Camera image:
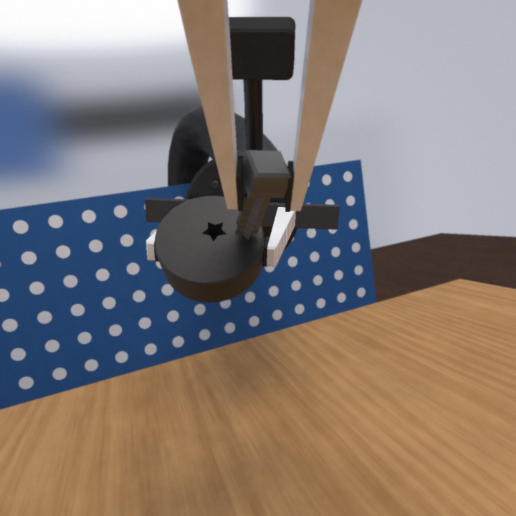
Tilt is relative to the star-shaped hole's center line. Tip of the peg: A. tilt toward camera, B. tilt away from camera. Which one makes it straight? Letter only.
B
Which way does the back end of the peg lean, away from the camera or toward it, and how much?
Away from the camera, 3 degrees.
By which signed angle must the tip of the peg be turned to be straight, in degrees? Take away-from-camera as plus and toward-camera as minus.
+3°
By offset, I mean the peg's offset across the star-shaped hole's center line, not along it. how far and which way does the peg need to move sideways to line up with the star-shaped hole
12.5 mm left
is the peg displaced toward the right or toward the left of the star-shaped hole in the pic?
toward the right
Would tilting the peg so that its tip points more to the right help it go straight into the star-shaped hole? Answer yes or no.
yes
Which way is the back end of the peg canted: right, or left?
It's canted right.
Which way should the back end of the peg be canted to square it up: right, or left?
It should be canted left.
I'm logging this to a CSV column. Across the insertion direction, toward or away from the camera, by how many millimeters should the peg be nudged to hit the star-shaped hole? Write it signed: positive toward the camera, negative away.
-3.4
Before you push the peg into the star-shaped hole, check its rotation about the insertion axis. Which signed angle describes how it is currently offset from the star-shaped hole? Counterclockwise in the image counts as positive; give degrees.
+16°
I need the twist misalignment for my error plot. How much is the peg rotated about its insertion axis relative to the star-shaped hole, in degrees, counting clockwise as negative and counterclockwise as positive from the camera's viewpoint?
16°
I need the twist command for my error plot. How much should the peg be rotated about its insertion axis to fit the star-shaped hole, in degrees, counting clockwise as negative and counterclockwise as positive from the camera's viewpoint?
-16°
